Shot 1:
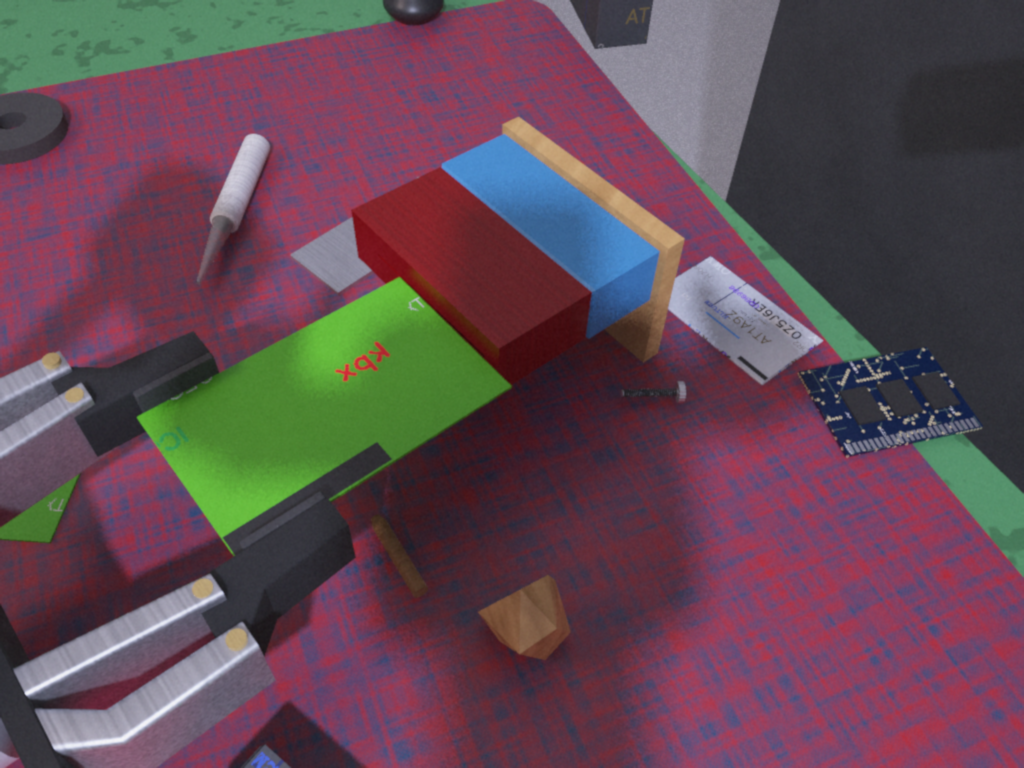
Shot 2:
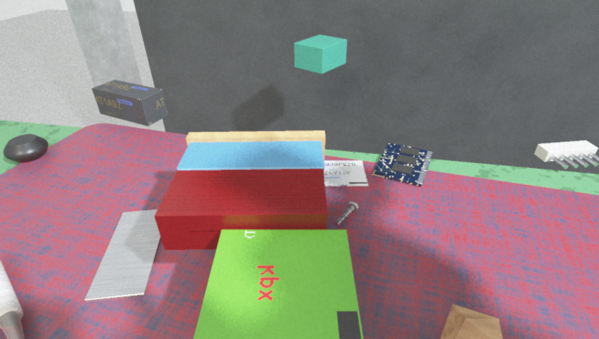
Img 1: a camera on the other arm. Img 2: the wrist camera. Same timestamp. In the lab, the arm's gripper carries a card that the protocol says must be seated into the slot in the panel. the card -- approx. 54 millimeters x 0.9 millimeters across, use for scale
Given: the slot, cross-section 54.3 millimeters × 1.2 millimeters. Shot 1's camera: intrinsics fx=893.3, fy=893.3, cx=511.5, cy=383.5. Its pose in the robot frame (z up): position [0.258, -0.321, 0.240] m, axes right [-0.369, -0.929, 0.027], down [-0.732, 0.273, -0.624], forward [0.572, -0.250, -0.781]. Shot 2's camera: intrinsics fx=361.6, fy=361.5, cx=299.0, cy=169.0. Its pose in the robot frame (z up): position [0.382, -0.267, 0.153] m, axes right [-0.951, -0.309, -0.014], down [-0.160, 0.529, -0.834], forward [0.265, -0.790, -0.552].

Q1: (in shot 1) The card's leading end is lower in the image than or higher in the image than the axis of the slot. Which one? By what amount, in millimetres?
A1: lower, 10.4 mm
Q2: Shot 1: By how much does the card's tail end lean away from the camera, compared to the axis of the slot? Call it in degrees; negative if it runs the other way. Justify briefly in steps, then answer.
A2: If it were straight, the card would be seen about 67° from end-on
It's seen about 67° from end-on
Its tail end leans 67 - 67 = 0°
So: 0
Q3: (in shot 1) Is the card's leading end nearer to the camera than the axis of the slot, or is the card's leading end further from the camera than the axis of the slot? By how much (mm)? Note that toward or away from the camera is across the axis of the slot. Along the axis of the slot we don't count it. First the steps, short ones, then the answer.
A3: Shot 1: leading end at (453, 329), slot at (428, 303)
Shot 2: leading end at (284, 230), slot at (251, 231)
Let g be the gap along the axis, d the offset away from shot 1's camera, and s the offset downward in shot 1
s ≈ 10.4 mm
In shot 1 it looks -2.5 mm out along the axis: 0.92 g + 0.38 d - 0.01 s = -2.5
In shot 2 it looks 14.0 mm across the axis (right is positive): -0.43 d + 0.9 s = 14.0
Solving: g = 1.9 mm, d = -10.8 mm
So: nearer, 10.8 mm
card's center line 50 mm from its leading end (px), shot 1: (306, 414)
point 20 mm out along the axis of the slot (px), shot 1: (374, 333)
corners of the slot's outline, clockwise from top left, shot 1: (379, 255), (482, 353), (482, 355), (380, 258)
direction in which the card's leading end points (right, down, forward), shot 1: [0.77, -0.49, 0.41]
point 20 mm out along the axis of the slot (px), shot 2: (245, 266)
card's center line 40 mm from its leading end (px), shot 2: (279, 311)
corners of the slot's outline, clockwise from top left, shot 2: (192, 230), (310, 229), (310, 231), (192, 232)
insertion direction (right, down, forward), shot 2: [0.00, -0.55, 0.83]
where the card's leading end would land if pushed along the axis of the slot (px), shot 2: (284, 227)
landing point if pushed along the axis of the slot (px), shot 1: (458, 327)
